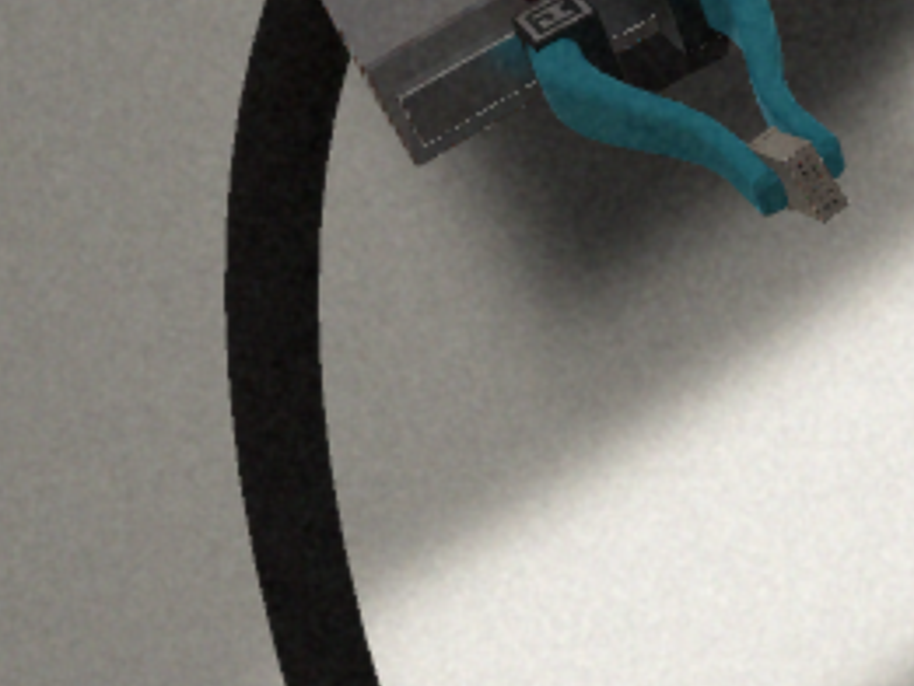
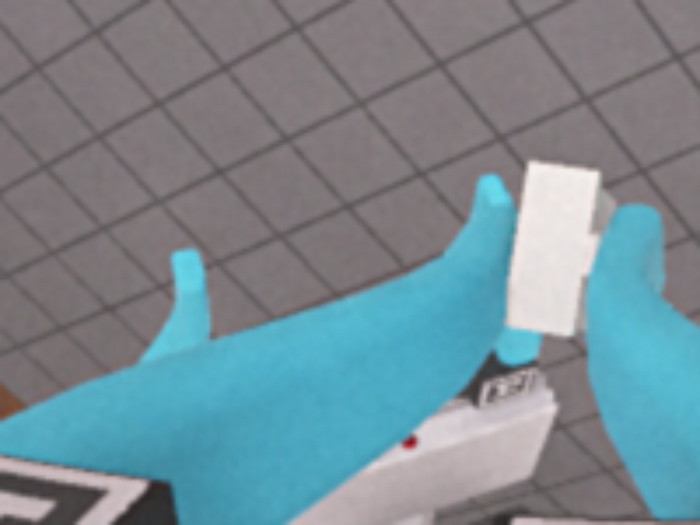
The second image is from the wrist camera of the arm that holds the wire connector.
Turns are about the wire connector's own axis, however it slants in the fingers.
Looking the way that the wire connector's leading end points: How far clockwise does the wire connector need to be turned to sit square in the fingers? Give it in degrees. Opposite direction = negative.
-8
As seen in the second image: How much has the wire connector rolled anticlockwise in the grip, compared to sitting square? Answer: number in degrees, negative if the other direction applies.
-8
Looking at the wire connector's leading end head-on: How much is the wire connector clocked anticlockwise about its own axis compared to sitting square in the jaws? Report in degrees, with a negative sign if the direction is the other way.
8
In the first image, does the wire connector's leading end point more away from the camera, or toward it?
Toward
